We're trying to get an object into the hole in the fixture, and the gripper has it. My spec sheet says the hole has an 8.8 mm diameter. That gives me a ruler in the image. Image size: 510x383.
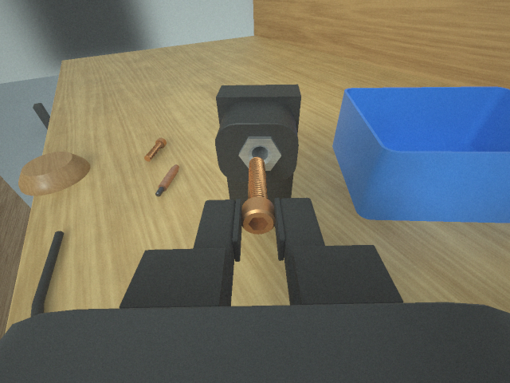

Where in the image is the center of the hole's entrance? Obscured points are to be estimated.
x=260, y=155
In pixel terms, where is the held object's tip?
x=256, y=163
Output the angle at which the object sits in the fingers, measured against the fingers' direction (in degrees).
0°
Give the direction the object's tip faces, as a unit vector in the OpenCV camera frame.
[-0.01, -0.60, 0.80]
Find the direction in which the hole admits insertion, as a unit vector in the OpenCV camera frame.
[0.05, -0.66, 0.75]
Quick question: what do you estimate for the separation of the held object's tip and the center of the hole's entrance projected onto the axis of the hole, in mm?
7.1 mm
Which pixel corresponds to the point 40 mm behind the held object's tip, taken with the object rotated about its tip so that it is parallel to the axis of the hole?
x=252, y=225
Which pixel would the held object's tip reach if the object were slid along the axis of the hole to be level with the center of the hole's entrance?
x=257, y=155
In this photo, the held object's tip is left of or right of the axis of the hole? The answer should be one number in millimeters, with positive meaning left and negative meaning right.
1.3
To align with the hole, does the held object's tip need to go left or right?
Right
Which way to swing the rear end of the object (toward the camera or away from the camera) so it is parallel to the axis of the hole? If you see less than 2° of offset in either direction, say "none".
Away
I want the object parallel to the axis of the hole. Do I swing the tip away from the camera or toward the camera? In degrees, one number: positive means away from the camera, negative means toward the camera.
-5
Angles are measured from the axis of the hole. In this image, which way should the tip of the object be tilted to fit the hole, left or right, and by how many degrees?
Right, 3 degrees
